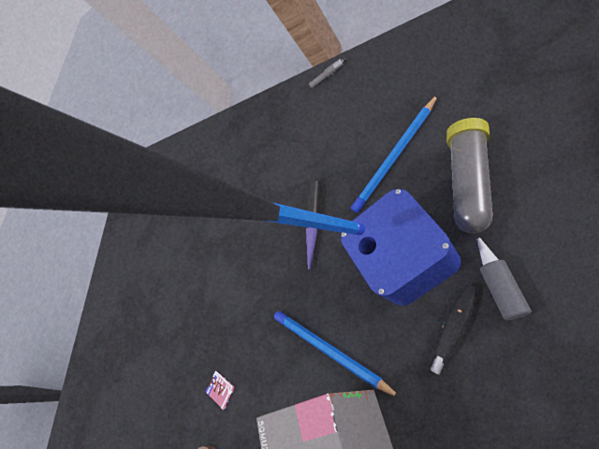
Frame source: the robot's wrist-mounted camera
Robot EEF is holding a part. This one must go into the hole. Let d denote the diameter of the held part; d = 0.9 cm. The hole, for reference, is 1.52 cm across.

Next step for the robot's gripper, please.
Swing the part's rear end 17° up in the image, pivoting on its leading end. Shift the part 5.1 mm left and 3.3 mm down in the image. Then slide it straight in.
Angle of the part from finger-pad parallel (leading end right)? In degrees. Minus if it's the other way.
0
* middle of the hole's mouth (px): (367, 245)
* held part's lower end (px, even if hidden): (359, 229)
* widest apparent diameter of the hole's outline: 19 px
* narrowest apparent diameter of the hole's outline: 17 px
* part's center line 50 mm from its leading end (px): (331, 223)
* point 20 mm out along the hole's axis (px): (357, 237)
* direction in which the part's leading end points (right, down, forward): [0.50, 0.06, 0.87]
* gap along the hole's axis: 26.7 mm
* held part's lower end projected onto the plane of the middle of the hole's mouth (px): (373, 240)
